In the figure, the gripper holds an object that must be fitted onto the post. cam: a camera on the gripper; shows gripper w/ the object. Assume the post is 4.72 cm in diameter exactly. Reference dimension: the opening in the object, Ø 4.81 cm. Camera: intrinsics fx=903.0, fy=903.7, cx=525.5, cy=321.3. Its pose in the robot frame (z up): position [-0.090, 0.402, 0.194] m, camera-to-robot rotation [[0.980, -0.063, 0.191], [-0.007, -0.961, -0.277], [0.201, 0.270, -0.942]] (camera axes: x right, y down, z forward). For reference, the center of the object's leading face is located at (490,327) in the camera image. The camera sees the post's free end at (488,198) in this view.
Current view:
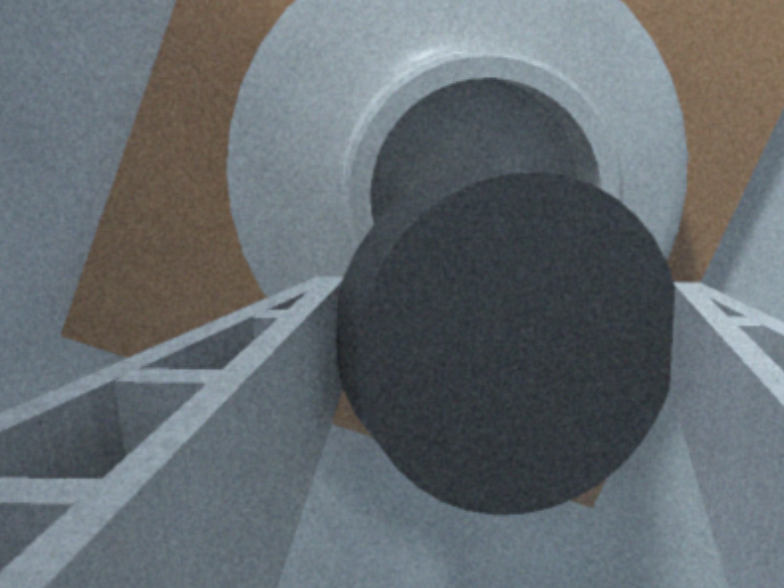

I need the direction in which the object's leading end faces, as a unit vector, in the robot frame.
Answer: [-0.19, -0.07, -0.98]
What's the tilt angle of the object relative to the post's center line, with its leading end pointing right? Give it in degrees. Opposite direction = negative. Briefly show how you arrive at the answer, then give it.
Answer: Leading end at (490,327)
10 mm back along its center line: (513,340)
If it were straight, that would be at (501,345)
The difference has a component of 12.3 px right
At about 6.38 px/mm, that's 12.3 / 6.38 = 1.9 mm
Its rear end leans asin(1.9 / 10) = 11° that way, so its leading end points left
So: -11
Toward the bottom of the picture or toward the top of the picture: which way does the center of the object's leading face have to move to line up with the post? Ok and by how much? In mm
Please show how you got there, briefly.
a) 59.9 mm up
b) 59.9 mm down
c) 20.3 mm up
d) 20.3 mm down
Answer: Leading end at (490,327), post at (488,198)
Gap along the axis ≈ 6.4 mm
Pushed straight on, it lands at (484,317)
Its miss has a component of 118.3 px toward the bottom of the picture
Scale that way ≈ 5.83 px/mm
Offset = 118.3 / 5.83 = 20.3 mm
So: c
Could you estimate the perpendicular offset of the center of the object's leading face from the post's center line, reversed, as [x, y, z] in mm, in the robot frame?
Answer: [1.1, 20.3, 0.0]
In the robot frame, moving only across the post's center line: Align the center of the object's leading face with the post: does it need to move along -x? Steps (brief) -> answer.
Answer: Move right ≈ 0.9 mm, along [1.00, -0.01, 0.00]
Move toward the bottom of the picture ≈ -20.3 mm, along [-0.01, -1.00, 0.00]
x: 0.9 × 1.0 + -20.3 × -0.01 = 1.1 mm
So: no
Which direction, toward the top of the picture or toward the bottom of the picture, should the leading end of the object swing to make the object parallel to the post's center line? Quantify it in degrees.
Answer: 4° up
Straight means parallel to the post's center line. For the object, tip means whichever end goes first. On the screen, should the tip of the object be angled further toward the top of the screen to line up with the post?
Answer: Yes
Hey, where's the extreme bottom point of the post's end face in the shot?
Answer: (490,329)
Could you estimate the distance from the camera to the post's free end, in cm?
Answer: 15.1 cm
